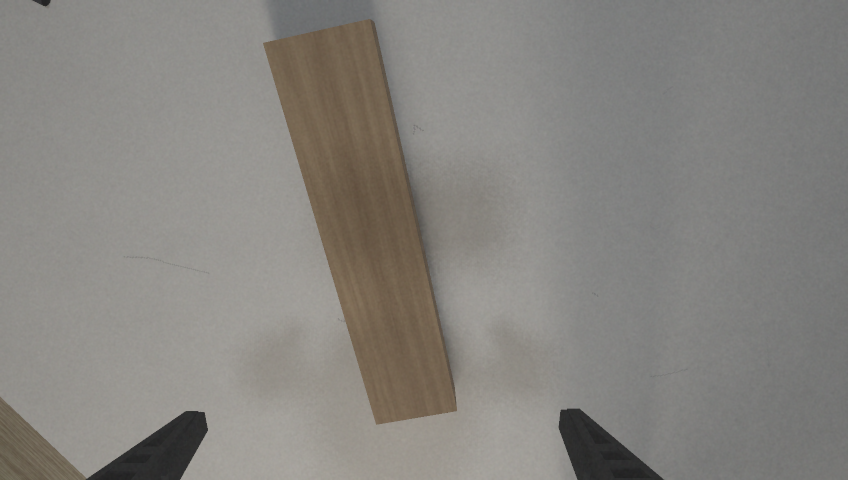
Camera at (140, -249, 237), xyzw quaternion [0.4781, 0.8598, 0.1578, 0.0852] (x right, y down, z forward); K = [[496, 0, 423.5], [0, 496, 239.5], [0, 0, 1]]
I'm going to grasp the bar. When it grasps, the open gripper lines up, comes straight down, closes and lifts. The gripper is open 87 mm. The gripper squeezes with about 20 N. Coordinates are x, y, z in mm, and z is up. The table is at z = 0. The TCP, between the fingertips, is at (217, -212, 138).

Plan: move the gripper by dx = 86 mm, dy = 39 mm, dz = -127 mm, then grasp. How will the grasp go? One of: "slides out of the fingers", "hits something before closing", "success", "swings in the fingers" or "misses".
success
